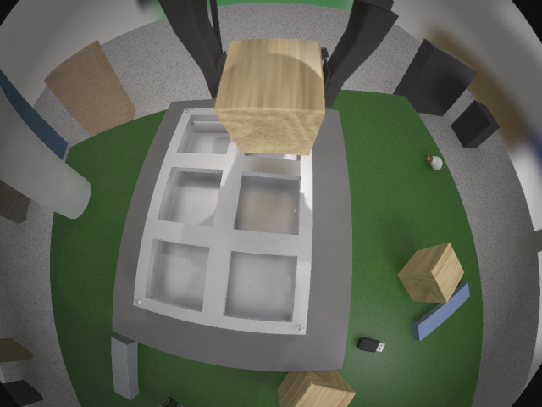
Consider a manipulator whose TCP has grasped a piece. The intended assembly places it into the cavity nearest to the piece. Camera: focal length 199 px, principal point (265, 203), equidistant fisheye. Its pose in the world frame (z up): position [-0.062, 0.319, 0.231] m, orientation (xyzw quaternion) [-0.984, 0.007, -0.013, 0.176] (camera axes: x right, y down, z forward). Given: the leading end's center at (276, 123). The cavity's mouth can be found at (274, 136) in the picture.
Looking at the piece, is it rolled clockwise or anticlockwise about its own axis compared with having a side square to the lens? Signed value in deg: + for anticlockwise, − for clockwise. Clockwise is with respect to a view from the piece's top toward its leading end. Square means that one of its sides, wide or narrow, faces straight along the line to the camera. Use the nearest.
-8

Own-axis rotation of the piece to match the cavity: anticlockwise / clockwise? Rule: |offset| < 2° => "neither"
neither

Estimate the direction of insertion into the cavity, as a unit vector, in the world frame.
[0.00, 0.00, -1.00]

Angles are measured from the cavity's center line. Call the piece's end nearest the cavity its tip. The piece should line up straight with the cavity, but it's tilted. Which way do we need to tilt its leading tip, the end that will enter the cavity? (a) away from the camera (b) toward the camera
b

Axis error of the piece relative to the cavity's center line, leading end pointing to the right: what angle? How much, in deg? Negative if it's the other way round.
5

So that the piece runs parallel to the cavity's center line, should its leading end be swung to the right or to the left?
left

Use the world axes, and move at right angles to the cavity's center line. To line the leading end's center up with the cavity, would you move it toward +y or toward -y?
+y

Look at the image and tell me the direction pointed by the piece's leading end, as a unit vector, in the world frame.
[0.12, 0.28, -0.95]

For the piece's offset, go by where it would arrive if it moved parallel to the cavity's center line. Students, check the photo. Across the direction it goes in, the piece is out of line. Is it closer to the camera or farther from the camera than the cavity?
Closer
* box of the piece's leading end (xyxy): [242, 98, 308, 155]
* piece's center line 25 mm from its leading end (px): (275, 108)
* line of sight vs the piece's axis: 27°
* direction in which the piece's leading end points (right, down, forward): [0.09, 0.07, 0.99]
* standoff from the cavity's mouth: 35 mm
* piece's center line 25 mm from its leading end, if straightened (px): (279, 100)
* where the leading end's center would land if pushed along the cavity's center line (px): (274, 149)
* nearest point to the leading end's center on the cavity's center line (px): (276, 110)
